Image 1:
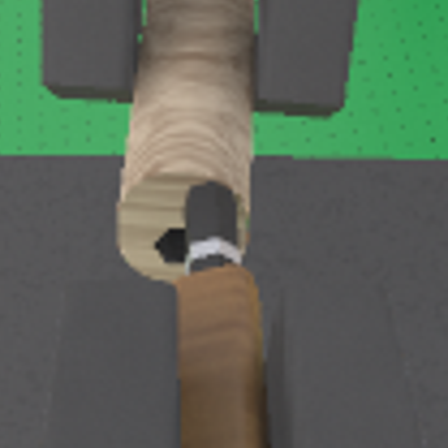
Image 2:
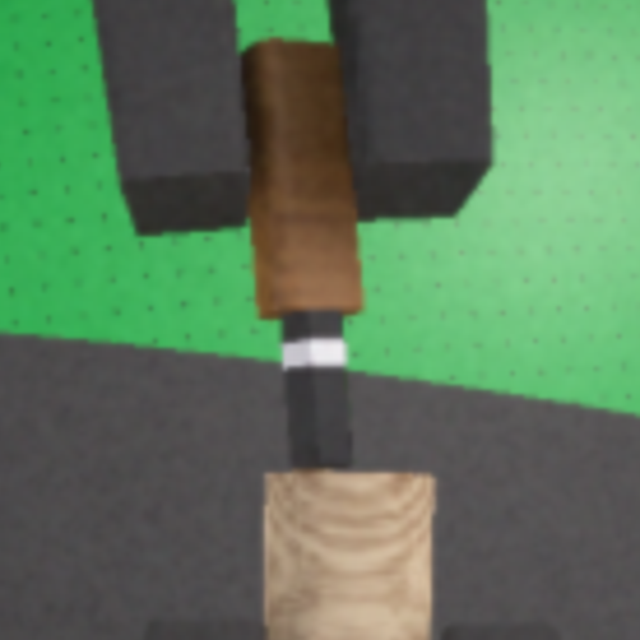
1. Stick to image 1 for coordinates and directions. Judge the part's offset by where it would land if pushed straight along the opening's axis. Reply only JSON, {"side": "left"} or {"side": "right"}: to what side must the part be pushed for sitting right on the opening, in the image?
{"side": "left"}
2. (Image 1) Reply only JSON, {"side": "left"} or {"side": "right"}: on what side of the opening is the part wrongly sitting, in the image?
{"side": "right"}
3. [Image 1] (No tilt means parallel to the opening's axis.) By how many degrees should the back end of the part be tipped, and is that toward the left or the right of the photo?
5°, toward the left.
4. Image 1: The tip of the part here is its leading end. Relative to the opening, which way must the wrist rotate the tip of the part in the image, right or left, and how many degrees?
Right, 5 degrees
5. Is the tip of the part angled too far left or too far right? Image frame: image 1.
Too far left
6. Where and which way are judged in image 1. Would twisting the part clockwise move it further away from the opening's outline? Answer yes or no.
No
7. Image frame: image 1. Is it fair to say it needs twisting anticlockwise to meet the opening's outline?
No
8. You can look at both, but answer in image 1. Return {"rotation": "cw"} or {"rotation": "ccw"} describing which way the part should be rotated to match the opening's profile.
{"rotation": "cw"}
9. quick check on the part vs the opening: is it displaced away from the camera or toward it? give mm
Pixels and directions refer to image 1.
toward the camera, 8.1 mm
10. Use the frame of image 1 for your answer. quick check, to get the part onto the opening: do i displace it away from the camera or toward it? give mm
away from the camera, 8.1 mm
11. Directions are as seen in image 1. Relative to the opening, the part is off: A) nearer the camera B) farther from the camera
A
